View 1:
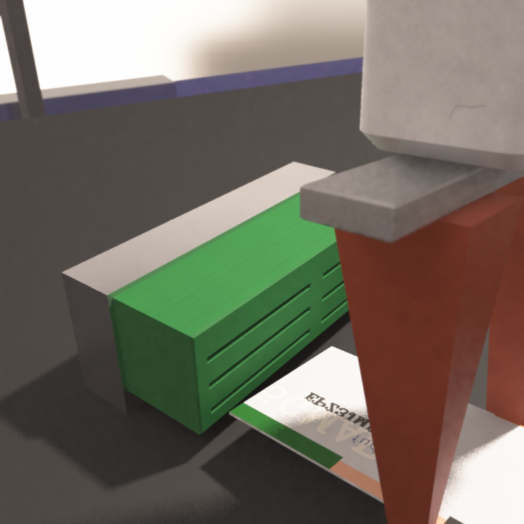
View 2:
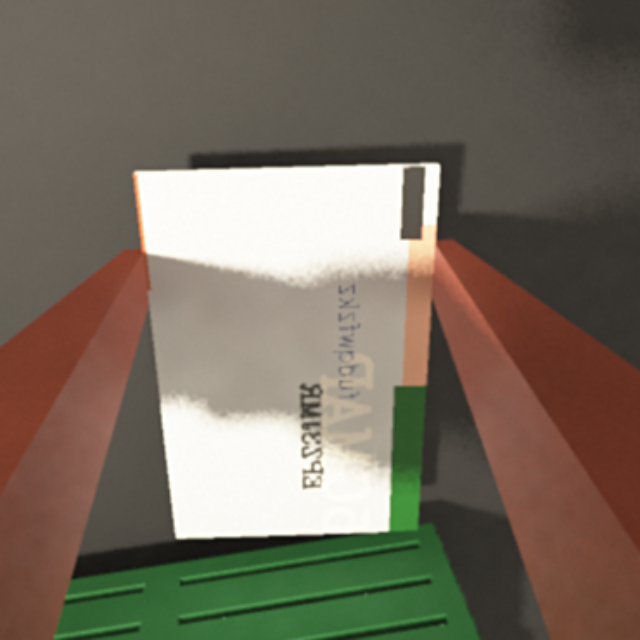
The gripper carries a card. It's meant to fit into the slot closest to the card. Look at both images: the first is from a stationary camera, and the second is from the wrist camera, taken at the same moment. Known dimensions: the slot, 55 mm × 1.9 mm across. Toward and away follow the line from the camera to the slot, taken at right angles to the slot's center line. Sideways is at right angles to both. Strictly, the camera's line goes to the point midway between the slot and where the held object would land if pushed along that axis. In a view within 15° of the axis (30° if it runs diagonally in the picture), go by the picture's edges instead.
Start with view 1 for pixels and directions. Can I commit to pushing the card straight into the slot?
No. Swing the card's back end 5° farther from the camera, pivoting on its tip. Twist it 6° counterclockwise, as seen from its back end. Then slide it straight in.
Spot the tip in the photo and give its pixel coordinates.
[284, 377]
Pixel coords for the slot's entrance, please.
[264, 367]
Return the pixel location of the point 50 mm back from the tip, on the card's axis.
[414, 439]
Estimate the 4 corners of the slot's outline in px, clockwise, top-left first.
[212, 407], [309, 329], [308, 333], [212, 412]
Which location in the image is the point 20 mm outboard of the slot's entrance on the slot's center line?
[311, 390]
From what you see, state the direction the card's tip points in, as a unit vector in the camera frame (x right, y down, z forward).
[-0.74, -0.25, 0.63]
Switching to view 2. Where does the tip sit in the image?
[297, 533]
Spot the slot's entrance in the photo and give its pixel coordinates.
[301, 563]
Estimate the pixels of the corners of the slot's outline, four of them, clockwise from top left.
[183, 578], [415, 541], [418, 547], [182, 585]
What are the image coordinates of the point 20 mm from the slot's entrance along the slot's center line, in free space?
[293, 491]
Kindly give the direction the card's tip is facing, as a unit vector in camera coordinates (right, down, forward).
[0.02, 0.92, 0.38]
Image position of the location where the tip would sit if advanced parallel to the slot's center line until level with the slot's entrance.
[300, 562]
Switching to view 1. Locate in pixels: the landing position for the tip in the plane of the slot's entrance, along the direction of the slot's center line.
[265, 367]
